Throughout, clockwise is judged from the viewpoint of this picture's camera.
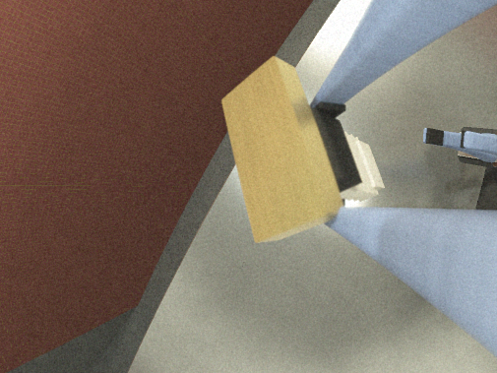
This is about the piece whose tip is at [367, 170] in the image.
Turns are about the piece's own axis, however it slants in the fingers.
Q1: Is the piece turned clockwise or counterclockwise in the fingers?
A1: Counterclockwise
